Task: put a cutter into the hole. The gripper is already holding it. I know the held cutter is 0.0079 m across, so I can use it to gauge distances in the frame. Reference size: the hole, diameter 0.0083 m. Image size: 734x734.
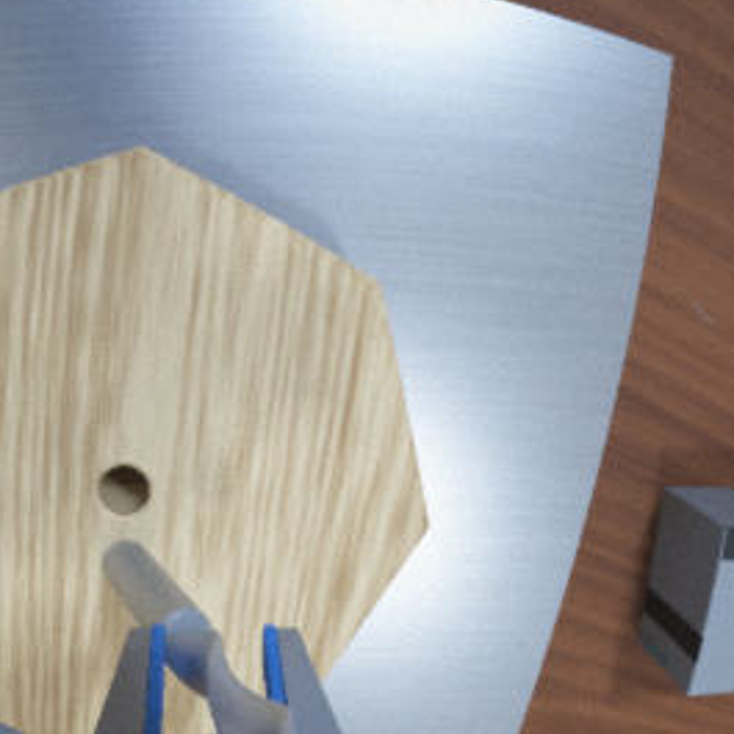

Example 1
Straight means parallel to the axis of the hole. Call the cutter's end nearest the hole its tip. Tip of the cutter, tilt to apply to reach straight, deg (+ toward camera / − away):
7°
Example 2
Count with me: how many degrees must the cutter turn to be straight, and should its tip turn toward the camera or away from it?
7 degrees, toward the camera.
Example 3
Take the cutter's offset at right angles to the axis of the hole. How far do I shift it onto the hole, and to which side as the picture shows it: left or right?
2.6 mm to the left
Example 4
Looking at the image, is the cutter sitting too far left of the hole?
No
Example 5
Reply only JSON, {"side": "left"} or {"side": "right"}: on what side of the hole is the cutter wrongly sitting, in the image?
{"side": "right"}
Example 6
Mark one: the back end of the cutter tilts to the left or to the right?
right
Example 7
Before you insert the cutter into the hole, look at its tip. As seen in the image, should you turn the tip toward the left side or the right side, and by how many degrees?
The right side, 19 degrees
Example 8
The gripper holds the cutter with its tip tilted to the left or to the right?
The tip is tilted to the left.
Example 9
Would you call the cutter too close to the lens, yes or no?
No
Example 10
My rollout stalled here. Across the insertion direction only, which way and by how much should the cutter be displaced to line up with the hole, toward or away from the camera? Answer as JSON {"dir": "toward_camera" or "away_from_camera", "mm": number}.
{"dir": "toward_camera", "mm": 11.1}
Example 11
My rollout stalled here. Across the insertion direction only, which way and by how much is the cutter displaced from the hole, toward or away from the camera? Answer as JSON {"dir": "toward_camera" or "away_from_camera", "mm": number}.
{"dir": "away_from_camera", "mm": 11.1}
